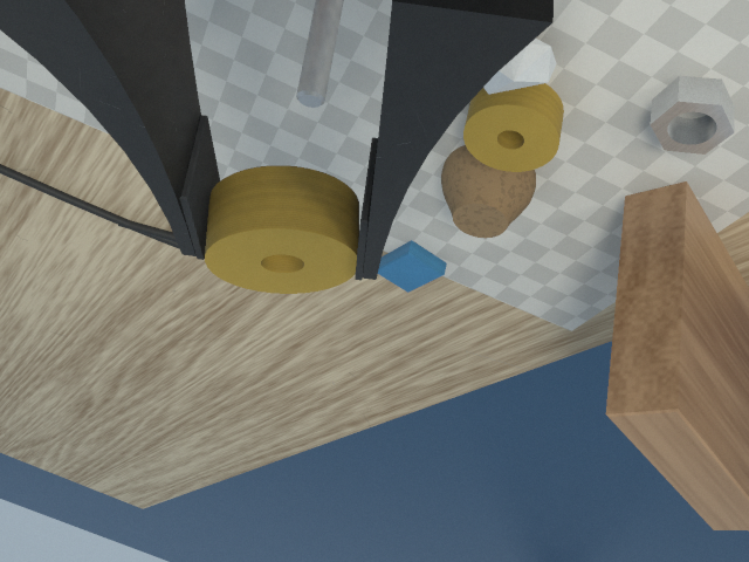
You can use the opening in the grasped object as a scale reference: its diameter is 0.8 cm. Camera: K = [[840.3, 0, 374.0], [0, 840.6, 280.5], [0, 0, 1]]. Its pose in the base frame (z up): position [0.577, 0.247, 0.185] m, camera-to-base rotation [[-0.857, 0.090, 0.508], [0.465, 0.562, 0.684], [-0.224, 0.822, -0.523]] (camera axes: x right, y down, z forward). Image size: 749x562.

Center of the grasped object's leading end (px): [285, 203]
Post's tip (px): [310, 101]
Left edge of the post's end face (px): [298, 98]
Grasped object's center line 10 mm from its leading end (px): [283, 251]
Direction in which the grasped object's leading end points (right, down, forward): [-0.01, -0.92, 0.40]
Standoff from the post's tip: 29 mm
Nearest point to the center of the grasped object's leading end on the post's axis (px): [285, 225]
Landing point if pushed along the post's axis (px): [310, 72]
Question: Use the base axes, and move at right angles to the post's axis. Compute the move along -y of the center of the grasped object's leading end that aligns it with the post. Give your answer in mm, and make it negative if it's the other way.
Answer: -8
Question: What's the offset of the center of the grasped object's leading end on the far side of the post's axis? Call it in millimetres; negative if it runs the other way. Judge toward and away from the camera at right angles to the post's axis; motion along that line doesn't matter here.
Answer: -11
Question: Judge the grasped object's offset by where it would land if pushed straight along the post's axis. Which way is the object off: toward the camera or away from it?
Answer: Toward the camera, 11 mm.
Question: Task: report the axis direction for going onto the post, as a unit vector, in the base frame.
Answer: [-0.03, -0.22, -0.97]
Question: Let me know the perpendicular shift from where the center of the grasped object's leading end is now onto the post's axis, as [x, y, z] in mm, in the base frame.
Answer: [6.3, 8.5, -2.2]
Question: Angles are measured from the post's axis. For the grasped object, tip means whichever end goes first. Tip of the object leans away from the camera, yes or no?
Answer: Yes
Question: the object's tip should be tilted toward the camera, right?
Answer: yes
